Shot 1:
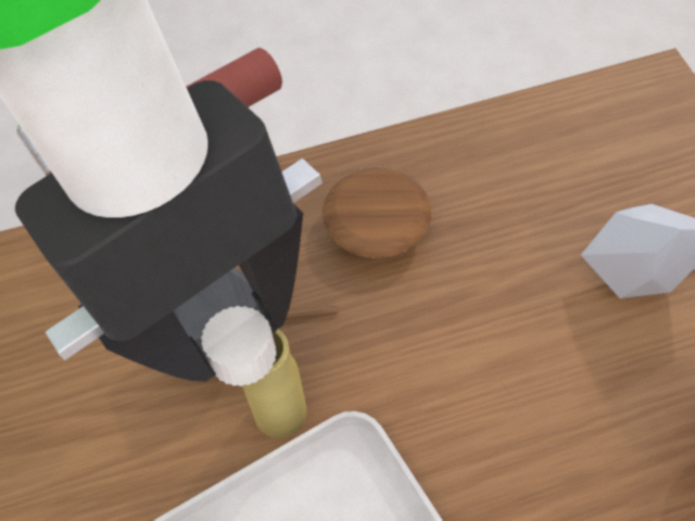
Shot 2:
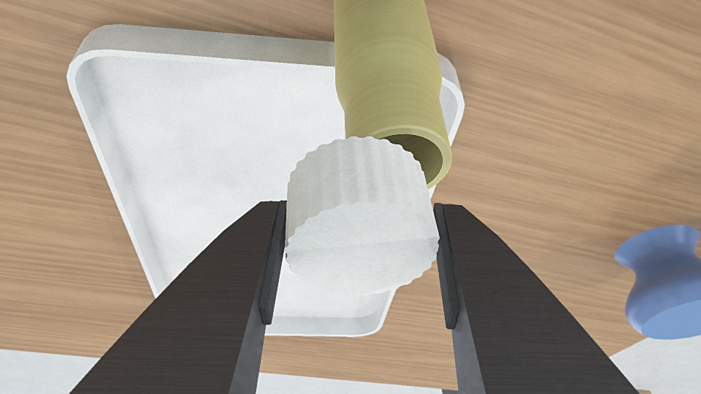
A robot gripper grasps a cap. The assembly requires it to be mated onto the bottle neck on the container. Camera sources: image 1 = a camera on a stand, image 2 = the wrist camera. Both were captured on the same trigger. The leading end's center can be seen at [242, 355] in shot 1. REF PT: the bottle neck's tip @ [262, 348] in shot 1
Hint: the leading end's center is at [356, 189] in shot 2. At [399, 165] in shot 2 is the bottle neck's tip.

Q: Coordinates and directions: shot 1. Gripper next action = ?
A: Swing the cap's tail end 4° towards the camera, pivoting on its leading end. Shift the cap 9.4 mm right and 3.6 mm away from the camera. Then slide it straight on.
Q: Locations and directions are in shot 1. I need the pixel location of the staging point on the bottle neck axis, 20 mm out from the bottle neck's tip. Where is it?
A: [256, 329]
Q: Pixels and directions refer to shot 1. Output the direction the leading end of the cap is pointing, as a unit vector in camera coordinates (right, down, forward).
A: [0.06, 0.58, 0.81]
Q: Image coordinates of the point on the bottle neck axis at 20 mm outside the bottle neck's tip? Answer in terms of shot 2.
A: [408, 237]
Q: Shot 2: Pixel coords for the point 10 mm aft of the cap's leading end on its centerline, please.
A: [359, 223]
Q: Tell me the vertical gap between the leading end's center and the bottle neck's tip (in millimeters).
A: 6.4
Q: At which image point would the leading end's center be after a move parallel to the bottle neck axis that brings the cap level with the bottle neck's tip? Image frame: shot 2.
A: [355, 168]
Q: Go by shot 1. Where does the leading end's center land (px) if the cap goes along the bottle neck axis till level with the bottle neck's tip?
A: [244, 361]
